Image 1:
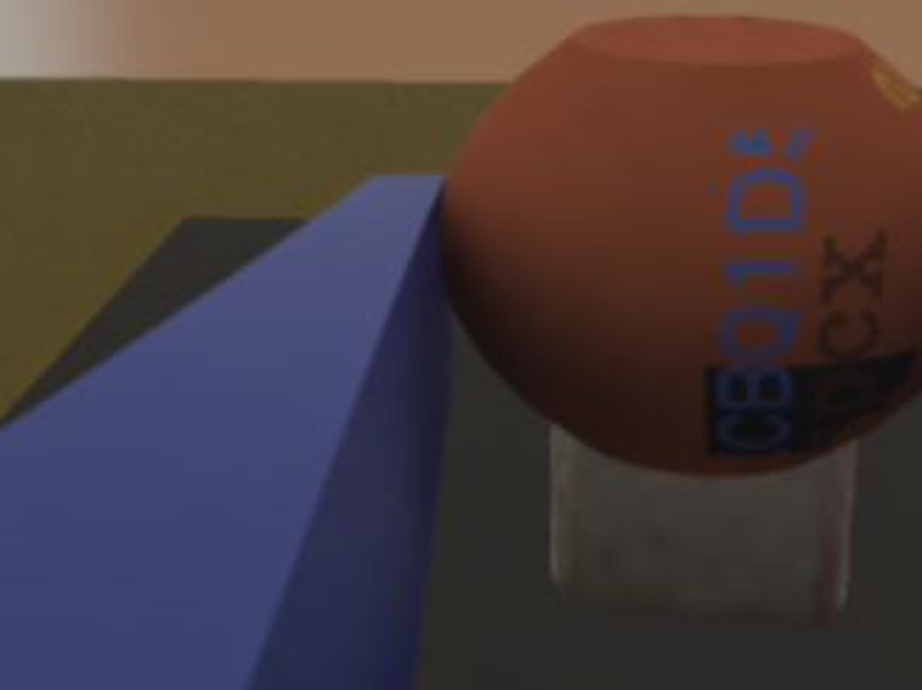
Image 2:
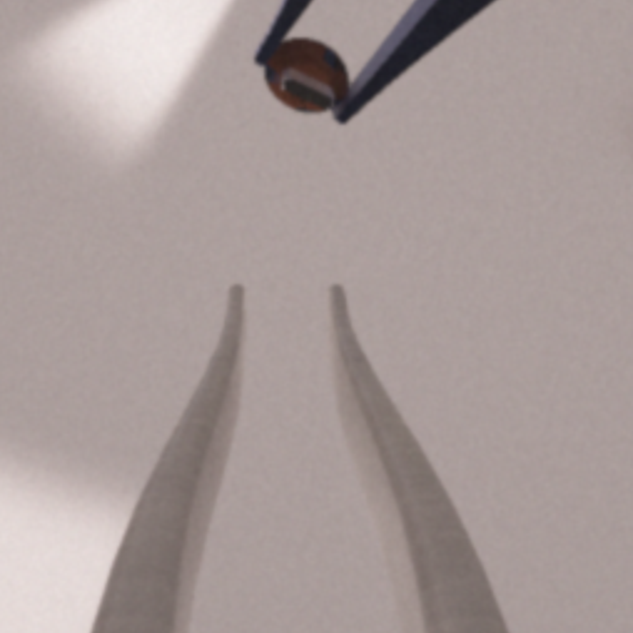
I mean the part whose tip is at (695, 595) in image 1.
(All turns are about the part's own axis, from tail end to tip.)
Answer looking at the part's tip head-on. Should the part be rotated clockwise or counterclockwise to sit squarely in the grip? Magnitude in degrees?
clockwise, 10°
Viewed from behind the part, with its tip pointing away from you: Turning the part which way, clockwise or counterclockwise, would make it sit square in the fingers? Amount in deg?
counterclockwise, 10°
